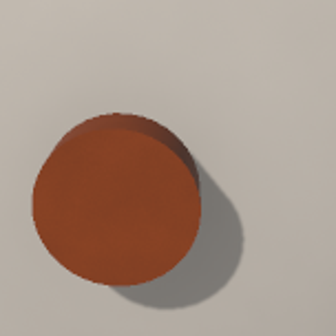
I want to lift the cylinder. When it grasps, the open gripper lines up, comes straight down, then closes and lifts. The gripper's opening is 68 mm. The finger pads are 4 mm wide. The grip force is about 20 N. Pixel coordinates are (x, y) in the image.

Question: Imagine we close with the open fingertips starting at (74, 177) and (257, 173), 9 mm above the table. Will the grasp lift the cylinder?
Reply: No
